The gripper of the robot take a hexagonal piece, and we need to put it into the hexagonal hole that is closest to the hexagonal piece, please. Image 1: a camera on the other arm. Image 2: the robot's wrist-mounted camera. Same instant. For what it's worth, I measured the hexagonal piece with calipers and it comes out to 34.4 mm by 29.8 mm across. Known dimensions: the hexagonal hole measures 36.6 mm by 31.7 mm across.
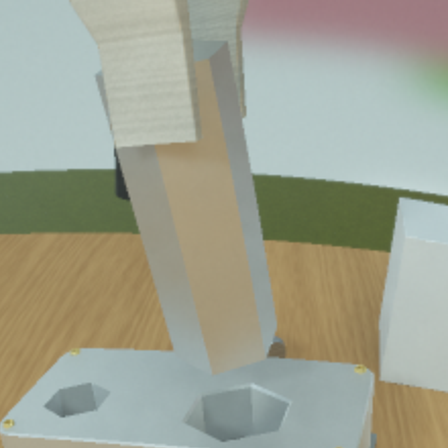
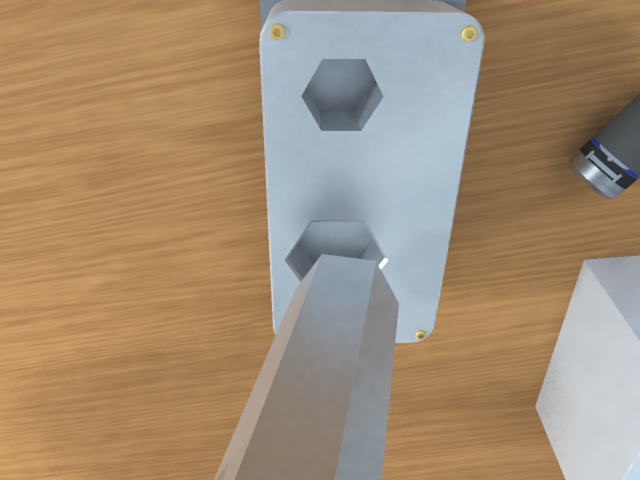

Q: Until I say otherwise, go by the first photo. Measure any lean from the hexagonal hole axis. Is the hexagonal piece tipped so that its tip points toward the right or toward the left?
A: Its tip points toward the right.
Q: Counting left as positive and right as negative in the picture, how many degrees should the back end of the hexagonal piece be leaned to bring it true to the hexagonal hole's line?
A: -7°
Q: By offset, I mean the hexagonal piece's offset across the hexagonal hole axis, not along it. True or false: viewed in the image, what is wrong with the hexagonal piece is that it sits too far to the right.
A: False
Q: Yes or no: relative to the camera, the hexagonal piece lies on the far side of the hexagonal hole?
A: Yes
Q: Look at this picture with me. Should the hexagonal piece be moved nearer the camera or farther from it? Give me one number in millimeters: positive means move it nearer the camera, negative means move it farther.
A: +2.4 mm
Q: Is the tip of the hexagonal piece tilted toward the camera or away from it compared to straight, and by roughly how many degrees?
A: Away from the camera, 11°
